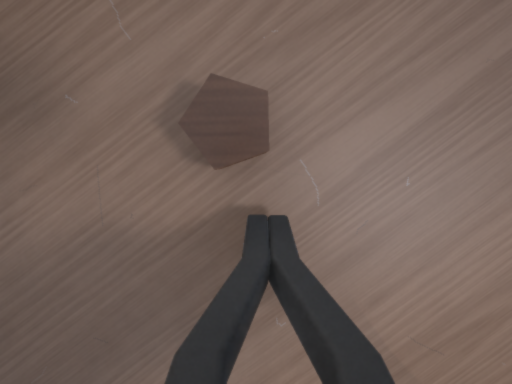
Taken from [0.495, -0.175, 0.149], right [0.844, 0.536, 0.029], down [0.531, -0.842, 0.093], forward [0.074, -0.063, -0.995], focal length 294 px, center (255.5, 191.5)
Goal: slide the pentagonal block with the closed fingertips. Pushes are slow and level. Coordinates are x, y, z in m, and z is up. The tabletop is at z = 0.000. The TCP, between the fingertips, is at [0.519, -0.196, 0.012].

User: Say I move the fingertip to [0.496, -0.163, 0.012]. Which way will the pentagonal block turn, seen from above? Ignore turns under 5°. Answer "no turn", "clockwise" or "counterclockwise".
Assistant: counterclockwise

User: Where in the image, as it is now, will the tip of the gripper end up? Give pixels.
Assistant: [262, 143]
